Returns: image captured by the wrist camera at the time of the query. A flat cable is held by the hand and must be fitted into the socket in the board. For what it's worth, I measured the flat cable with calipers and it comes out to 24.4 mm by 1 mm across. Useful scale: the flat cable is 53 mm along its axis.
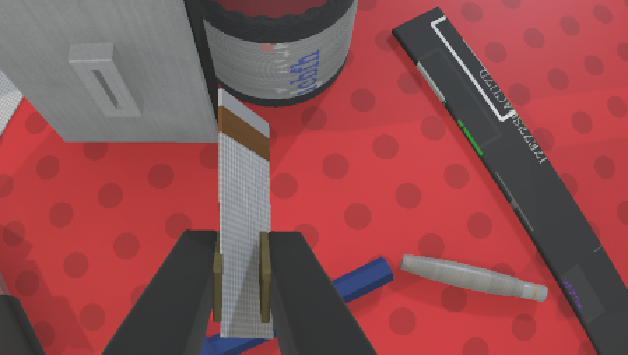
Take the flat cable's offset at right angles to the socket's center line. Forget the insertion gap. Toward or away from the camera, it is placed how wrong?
Too much toward the camera
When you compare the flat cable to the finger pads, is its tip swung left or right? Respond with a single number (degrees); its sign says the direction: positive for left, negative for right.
+2
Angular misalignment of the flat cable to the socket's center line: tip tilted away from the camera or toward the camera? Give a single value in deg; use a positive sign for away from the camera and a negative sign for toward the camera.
-1
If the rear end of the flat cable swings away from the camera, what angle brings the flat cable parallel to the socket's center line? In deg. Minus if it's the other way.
-1
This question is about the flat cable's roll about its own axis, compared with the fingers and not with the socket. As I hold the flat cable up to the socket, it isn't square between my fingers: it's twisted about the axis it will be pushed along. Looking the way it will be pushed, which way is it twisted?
Counterclockwise
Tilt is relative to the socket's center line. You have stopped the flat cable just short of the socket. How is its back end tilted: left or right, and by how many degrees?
Right, 3°
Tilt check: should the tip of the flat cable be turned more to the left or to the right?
right
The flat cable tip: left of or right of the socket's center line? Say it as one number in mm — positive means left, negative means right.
-34.3
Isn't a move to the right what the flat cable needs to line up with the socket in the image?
No
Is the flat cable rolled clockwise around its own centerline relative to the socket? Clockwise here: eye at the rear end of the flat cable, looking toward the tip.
no
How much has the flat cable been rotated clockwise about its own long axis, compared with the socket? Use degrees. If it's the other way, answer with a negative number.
-23
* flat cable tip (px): (245, 107)
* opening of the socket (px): (107, 91)
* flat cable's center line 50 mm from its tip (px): (248, 325)
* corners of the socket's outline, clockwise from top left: (91, 70), (98, 70), (122, 110), (116, 110)
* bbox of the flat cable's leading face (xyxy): [218, 88, 268, 124]
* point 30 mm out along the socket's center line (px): (94, 201)
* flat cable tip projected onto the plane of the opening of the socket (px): (246, 72)
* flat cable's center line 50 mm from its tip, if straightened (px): (236, 324)
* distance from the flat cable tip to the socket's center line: 38.9 mm
